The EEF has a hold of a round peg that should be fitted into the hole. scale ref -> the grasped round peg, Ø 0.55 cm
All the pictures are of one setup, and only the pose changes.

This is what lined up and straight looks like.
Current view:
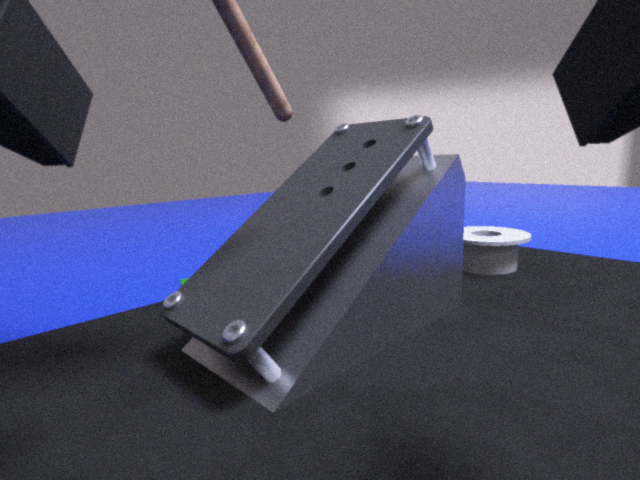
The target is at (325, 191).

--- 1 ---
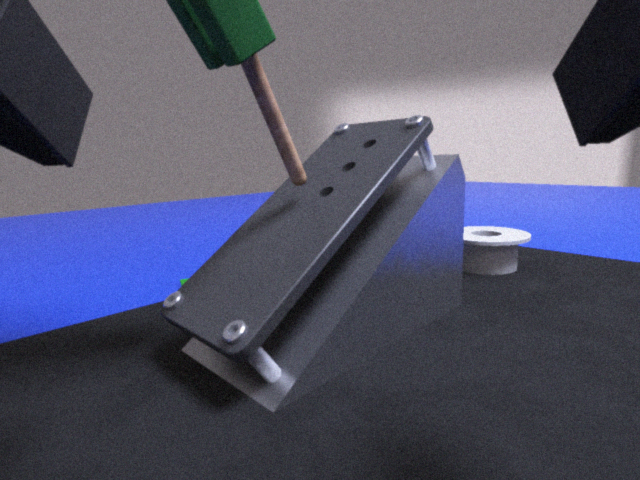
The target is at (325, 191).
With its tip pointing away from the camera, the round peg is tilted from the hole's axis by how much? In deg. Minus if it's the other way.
1.8
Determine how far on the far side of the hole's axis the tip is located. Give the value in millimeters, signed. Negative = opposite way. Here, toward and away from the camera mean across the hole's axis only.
4.3
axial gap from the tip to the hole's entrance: 4.9 mm

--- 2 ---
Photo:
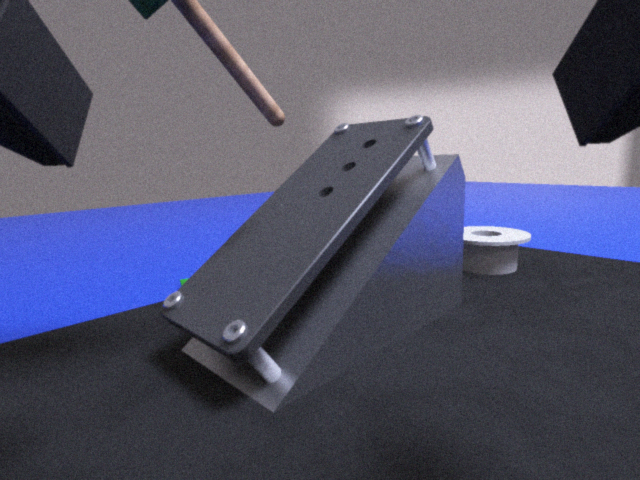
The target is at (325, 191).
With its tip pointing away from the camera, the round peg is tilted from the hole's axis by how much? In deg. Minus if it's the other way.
0.1
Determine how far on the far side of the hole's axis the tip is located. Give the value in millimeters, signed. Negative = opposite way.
5.7
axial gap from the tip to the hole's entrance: 26.3 mm

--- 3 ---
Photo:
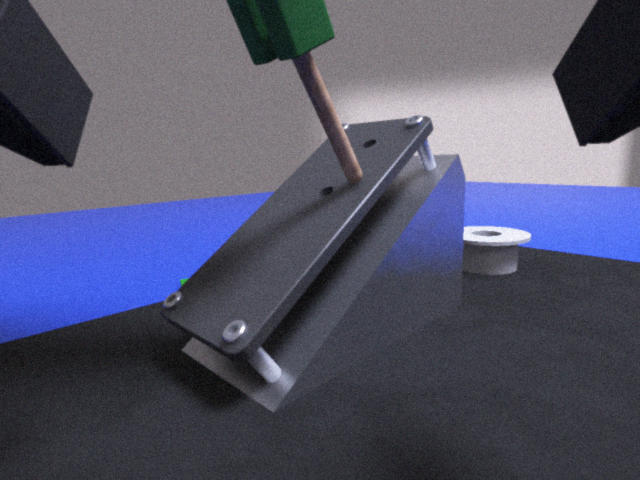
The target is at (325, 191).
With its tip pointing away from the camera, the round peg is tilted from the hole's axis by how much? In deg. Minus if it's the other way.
1.6
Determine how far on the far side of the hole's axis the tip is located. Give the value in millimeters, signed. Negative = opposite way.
-4.0
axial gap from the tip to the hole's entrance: 0.2 mm

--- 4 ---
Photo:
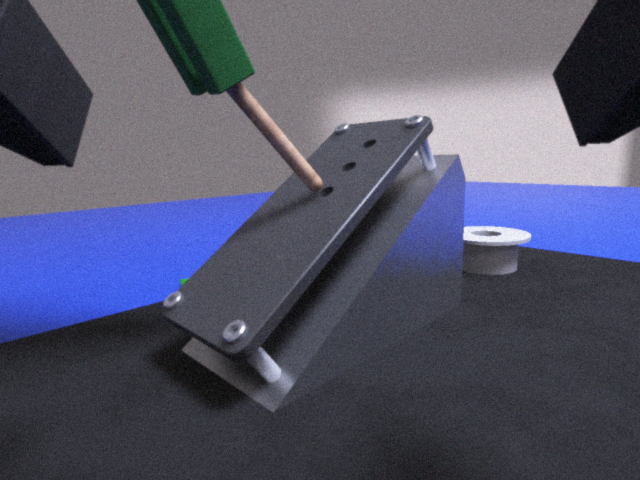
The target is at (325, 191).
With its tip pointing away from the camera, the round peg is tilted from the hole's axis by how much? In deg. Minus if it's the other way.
-14.5
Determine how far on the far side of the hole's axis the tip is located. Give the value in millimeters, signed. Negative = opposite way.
0.8
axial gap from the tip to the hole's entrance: 1.4 mm

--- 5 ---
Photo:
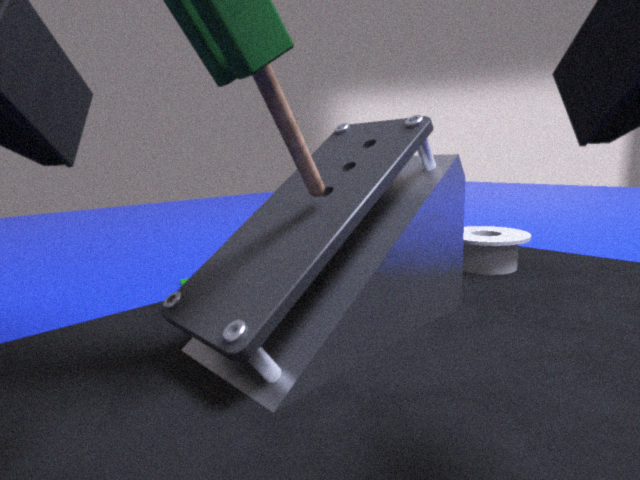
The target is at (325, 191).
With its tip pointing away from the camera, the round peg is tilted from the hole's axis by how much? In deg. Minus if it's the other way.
9.1
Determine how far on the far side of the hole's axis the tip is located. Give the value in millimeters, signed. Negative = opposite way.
-5.9
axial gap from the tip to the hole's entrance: 3.3 mm
